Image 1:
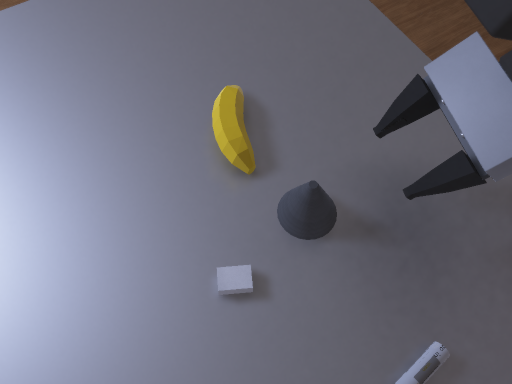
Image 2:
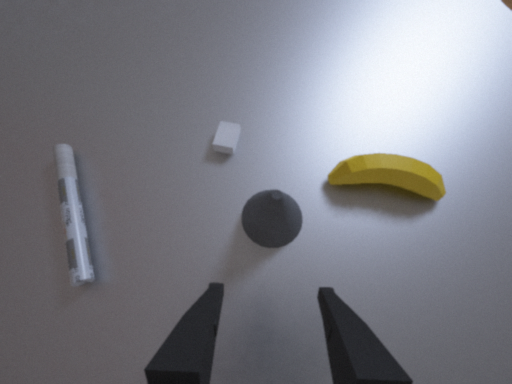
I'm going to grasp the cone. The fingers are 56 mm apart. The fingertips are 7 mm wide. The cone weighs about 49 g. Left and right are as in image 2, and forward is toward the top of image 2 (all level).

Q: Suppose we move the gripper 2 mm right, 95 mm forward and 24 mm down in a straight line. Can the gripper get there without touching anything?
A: Yes
